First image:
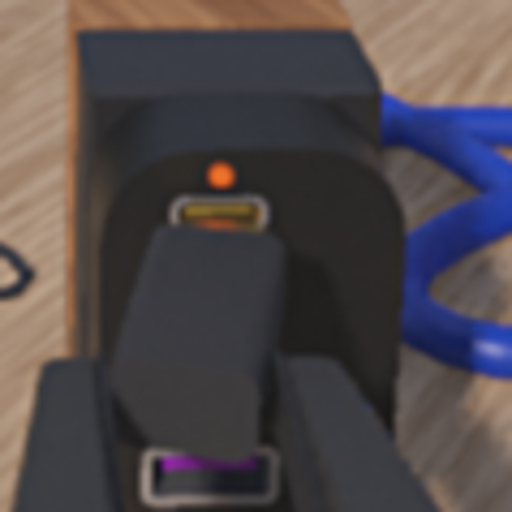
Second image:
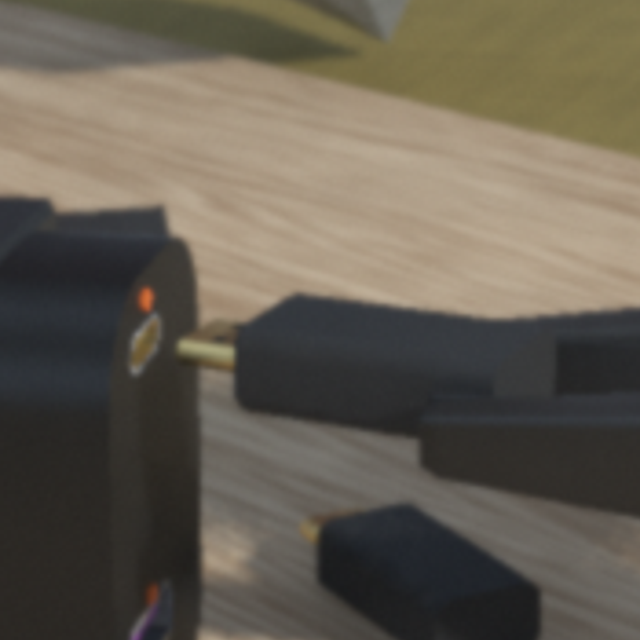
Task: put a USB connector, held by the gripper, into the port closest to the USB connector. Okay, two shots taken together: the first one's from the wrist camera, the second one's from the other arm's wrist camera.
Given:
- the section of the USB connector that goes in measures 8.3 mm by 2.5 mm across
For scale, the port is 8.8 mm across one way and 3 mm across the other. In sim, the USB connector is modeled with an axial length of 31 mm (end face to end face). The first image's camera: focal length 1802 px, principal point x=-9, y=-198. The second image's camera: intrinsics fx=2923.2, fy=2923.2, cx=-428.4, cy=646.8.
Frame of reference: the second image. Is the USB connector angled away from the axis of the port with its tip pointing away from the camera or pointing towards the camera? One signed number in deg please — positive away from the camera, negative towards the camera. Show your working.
If it were straight, the USB connector would be seen about 76° from end-on
It's seen about 62° from end-on
Its tail end leans 76 - 62 = 14° towards the camera, so its tip points away from the camera
Final answer: +14
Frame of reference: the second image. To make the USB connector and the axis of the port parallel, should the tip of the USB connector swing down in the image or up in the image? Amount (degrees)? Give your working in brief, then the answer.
Tip at x=197, y=340
30 mm back along its center line: x=509, y=386
If it were straight, that would be at x=536, y=359
The difference has a component of 28.9 px down in the image
At about 11.65 px/mm, that's 28.9 / 11.65 = 2.5 mm
Its tail end leans asin(2.5 / 30) = 5° that way, so its tip points up in the image
Final answer: Down, 5°
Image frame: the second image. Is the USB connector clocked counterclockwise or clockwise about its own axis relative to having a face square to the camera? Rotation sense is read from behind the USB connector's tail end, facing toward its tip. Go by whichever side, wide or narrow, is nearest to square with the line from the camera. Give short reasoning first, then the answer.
Across its tip, its midline runs from x=197, y=327 to x=197, y=353
Square to the camera, that would run from x=199, y=327 to x=195, y=354
So it's rolled about 22° counterclockwise
Final answer: Counterclockwise
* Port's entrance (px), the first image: x=219, y=214
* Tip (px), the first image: x=227, y=232
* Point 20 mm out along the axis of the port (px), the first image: x=251, y=319
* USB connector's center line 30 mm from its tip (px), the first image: x=185, y=400
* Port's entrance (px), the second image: x=144, y=344
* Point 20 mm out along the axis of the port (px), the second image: x=363, y=356
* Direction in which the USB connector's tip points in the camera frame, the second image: [-0.75, -0.20, 0.63]
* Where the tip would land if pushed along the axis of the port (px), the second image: x=144, y=337
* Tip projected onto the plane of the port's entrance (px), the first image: x=220, y=208
